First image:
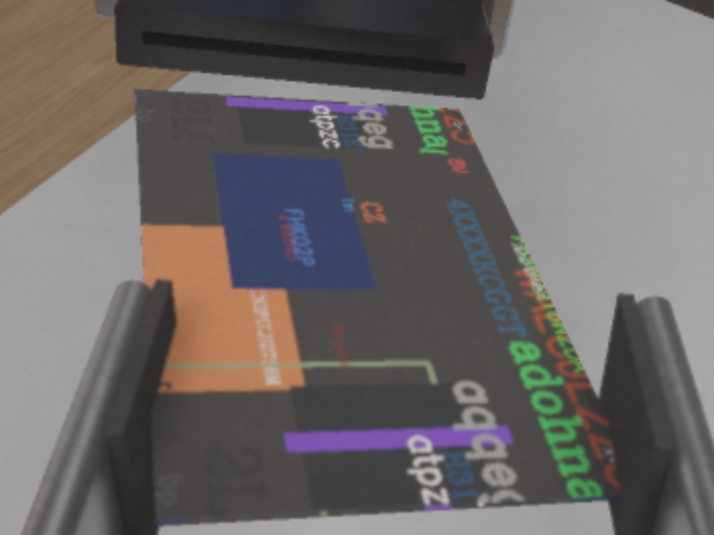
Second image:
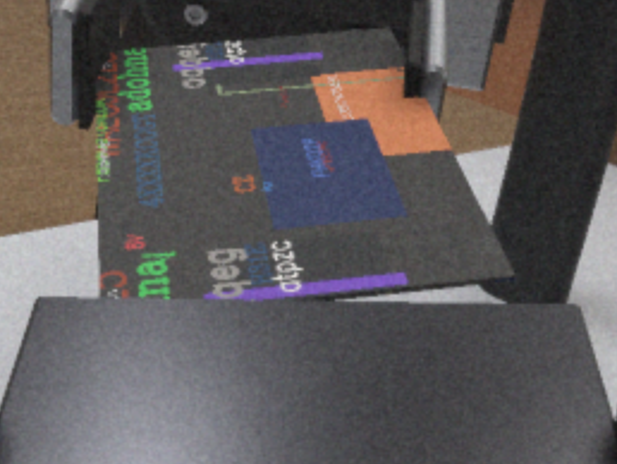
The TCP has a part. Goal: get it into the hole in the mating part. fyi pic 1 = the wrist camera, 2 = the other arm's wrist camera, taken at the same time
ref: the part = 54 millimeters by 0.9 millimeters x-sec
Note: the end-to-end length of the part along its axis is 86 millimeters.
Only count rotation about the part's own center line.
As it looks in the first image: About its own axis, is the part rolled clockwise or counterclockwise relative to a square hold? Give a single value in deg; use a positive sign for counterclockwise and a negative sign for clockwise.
-9
